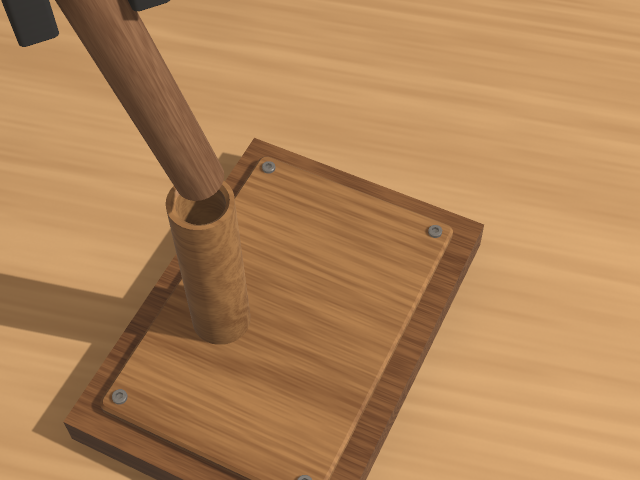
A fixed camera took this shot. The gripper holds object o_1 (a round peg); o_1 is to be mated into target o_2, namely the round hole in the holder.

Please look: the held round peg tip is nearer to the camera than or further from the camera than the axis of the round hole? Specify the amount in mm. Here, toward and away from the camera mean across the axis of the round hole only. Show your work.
Tip at (200,180), round hole at (200,201)
Gap along the axis ≈ 12.1 mm
Pushed straight in, it lands at (205,206)
Its miss has a component of 5.8 px nearer to the camera
Scale that way ≈ 2.91 px/mm
Offset = 5.8 / 2.91 = 2.0 mm
So: 2.0 mm nearer
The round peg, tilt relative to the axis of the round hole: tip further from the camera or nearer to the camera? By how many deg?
3° further
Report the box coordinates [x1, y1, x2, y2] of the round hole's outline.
[175, 181, 225, 222]
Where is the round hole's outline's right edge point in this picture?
(225,197)
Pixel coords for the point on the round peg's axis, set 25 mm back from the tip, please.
(169,127)
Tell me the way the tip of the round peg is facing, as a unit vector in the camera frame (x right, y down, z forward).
[0.21, 0.46, 0.86]
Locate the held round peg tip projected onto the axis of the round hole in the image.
(195,174)
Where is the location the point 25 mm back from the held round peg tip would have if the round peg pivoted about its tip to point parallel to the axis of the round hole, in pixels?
(189,118)
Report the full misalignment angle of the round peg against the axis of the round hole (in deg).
13
